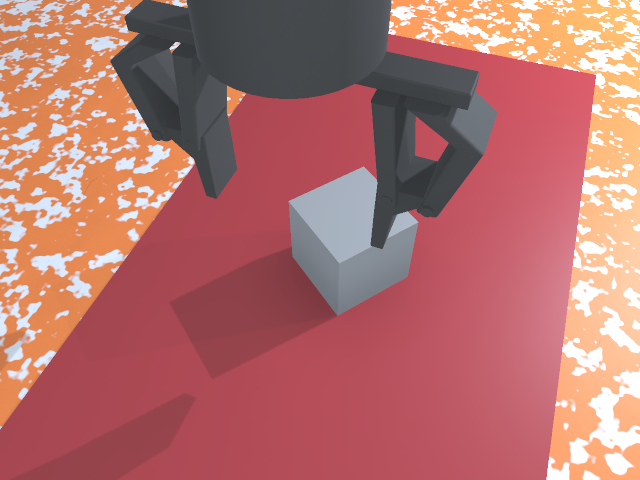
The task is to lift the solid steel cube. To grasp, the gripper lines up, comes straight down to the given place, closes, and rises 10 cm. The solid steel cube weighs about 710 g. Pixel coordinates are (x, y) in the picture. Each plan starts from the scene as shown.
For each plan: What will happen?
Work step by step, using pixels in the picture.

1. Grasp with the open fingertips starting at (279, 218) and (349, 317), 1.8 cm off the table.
Way in: clear.
The fingers overlap it by 2.7 cm from their tips.
Width at the pads: 4.5 cm
Once gripped, the pads press on it head-on.
Weight: about 710 g
Center of mass: (350, 240), 2.0 cm horizontally from the middle of where it's gripped
The pads can hold that.
Answer: It's held firmly, and lifts cleanly.

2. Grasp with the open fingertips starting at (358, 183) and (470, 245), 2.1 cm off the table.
Way in: clear.
The fingers overlap it by 2.4 cm from their tips.
They only catch its edge, so the first finger pushes it aside.
Answer: A finger catches its edge, and pushes it aside.

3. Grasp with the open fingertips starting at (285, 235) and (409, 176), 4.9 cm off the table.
Way in: clear.
Between the pads: nothing. They close 0.4 cm short of it.
Answer: The fingers miss it, and close on air.

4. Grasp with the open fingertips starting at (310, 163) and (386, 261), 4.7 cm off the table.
Way in: clear.
Between the pads: nothing. They close 0.2 cm short of it.
Answer: The fingers miss it, and close on air.
